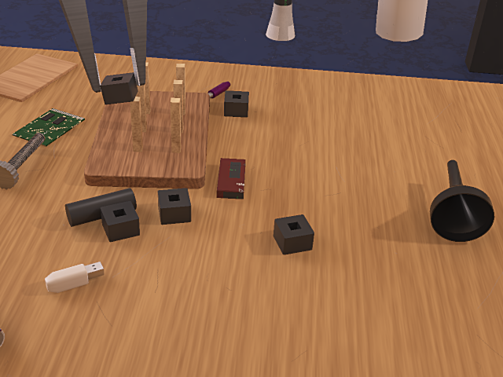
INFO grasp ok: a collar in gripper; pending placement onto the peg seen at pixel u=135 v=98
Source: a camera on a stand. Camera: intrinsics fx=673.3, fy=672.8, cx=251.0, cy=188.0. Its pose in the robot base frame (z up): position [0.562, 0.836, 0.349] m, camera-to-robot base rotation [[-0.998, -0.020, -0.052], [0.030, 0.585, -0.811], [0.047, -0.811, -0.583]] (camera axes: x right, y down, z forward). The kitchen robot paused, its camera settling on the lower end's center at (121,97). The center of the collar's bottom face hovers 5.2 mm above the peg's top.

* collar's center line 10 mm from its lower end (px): (119,86)
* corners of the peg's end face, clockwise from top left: (131,96), (140,96), (139,101), (129,100)
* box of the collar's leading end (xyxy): [104, 91, 138, 105]
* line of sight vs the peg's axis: 62°
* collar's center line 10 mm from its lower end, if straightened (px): (121,87)
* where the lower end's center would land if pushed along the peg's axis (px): (122,103)
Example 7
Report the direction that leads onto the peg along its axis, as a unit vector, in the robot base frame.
[0.00, 0.00, -1.00]
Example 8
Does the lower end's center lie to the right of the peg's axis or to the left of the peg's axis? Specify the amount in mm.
10.9 mm left
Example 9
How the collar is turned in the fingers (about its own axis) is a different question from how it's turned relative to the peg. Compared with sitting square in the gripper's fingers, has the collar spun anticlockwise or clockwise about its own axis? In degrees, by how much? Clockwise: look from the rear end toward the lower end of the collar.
24° clockwise
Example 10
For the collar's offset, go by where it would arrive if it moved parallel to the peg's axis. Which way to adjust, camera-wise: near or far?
Far.
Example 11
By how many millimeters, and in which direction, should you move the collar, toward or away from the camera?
7.1 mm away from the camera
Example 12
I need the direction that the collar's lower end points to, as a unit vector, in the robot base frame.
[-0.18, 0.13, -0.98]
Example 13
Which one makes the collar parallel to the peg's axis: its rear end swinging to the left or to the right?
right
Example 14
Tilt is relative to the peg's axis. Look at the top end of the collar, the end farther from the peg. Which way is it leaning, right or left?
Left
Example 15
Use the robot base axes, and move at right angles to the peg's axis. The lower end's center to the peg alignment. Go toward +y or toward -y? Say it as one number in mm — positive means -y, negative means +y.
8.6
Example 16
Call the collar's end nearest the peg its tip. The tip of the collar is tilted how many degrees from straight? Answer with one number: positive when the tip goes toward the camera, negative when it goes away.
+9°
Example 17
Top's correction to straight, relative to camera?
9° toward the camera.
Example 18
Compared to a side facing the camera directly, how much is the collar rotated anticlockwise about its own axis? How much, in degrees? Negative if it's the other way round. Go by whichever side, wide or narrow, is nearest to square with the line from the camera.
-16
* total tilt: 12°
